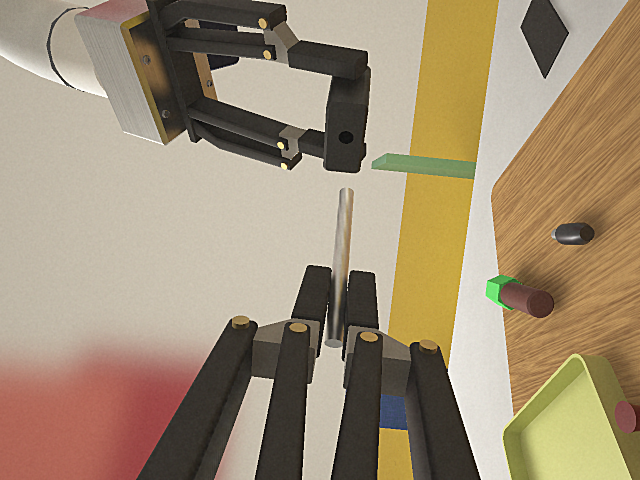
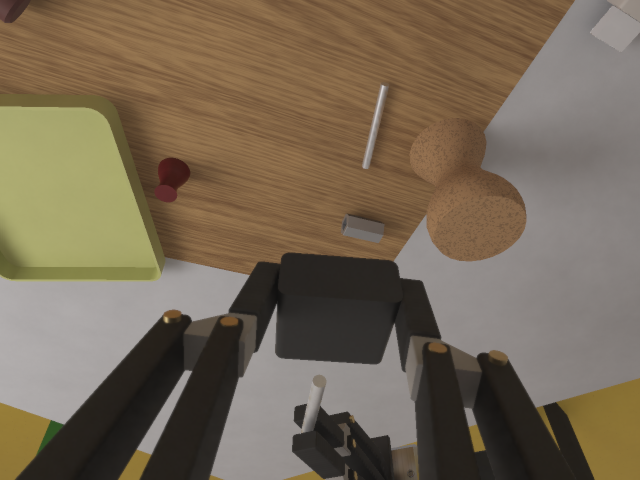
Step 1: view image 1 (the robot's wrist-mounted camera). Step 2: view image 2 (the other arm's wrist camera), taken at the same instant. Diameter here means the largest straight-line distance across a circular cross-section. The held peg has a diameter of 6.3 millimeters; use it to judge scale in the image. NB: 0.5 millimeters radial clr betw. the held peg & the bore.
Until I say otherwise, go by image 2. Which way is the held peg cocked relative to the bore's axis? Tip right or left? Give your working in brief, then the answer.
Tip at (319, 381)
50 mm back along its center line: (307, 429)
If it were straight, that would be at (310, 431)
The difference has a component of 3.3 px left
At about 1.91 px/mm, that's 3.3 / 1.91 = 1.7 mm
Its back end leans asin(1.7 / 50) = 2° that way, so its tip points right
Final answer: right
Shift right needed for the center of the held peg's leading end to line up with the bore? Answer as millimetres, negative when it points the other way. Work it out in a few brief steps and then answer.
Tip at (319, 381), bore at (334, 340)
Gap along the axis ≈ 35.4 mm
Pushed straight in, it lands at (328, 333)
Its miss has a component of 8.0 px left
Scale that way ≈ 2.56 px/mm
Offset = 8.0 / 2.56 = 3.1 mm
Final answer: 3.1
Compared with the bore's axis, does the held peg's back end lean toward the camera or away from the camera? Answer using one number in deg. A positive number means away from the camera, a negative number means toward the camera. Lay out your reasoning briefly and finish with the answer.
Tip at (319, 381)
50 mm back along its center line: (307, 429)
If it were straight, that would be at (310, 431)
The difference has a component of 0.9 px away from the camera
At about 1.88 px/mm, that's 0.9 / 1.88 = 0.5 mm
Its back end leans asin(0.5 / 50) = 1° that way, so its tip points toward the camera
Final answer: 1
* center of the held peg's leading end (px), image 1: (346, 192)
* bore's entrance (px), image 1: (346, 137)
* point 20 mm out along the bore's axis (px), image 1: (342, 164)
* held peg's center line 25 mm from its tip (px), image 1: (342, 237)
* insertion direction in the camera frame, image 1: [0.11, -0.75, 0.65]
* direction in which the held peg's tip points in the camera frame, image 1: [0.10, -0.77, 0.63]
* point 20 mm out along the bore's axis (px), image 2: (329, 368)
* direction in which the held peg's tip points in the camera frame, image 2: [0.13, -0.73, -0.67]
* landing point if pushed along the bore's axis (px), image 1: (352, 142)
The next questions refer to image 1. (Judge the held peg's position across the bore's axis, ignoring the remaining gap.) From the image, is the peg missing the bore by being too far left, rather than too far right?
No
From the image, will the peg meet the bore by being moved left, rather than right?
Yes
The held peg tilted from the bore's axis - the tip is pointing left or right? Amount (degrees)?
1° left
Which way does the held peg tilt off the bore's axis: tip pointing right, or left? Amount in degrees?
1° left
